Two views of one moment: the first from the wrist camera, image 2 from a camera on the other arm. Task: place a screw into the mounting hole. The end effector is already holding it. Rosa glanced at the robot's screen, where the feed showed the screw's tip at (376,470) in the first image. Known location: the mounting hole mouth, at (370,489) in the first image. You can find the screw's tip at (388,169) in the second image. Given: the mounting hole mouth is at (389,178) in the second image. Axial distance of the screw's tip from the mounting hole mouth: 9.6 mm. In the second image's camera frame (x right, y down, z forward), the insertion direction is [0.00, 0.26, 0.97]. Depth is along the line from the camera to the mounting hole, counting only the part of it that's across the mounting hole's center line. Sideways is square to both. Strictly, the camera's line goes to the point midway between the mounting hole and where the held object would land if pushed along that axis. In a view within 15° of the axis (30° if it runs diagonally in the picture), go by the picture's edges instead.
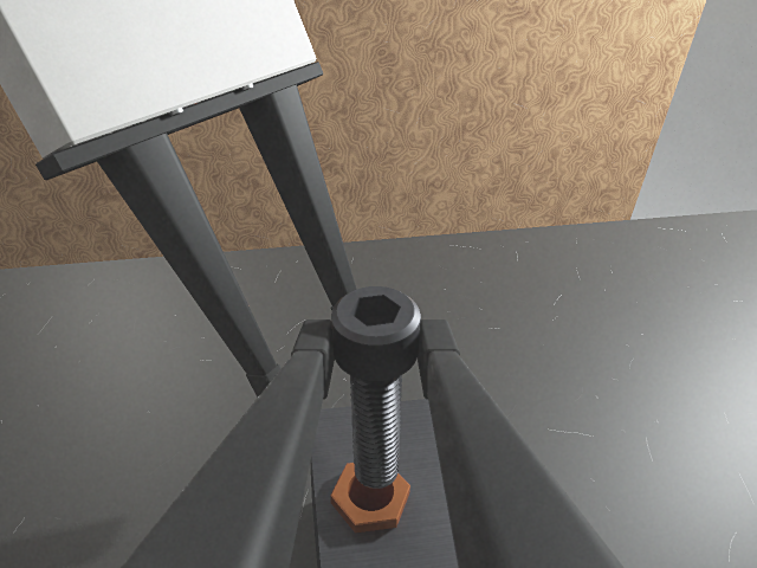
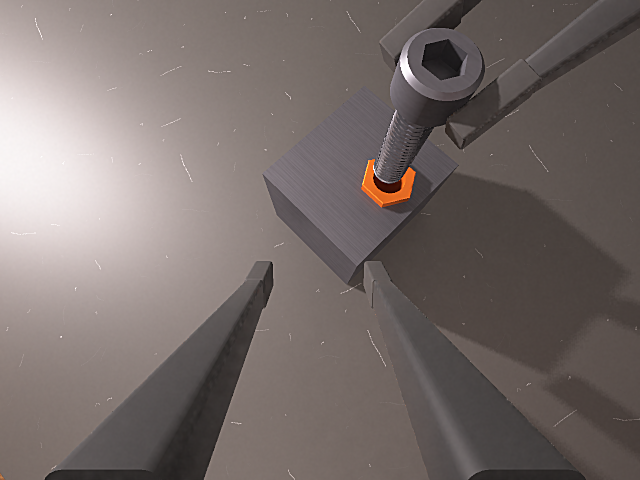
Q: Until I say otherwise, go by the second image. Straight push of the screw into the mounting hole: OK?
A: Not yet. Shift the screw 2.1 mm to the right. Then push it straight in.
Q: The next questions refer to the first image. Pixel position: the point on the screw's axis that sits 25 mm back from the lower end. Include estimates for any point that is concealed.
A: (376,424)
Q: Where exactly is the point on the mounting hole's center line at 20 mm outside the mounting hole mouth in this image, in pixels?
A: (372,455)
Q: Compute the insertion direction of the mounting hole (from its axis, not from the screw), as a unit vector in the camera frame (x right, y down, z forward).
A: [-0.04, 0.79, 0.61]
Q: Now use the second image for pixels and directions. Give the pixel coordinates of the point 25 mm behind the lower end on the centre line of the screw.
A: (401,143)
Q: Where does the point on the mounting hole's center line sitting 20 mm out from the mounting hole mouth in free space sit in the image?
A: (397,159)
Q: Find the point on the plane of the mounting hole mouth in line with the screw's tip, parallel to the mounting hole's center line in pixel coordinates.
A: (385,177)
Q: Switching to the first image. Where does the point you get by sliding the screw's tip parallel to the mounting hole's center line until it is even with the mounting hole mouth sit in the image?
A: (375,486)
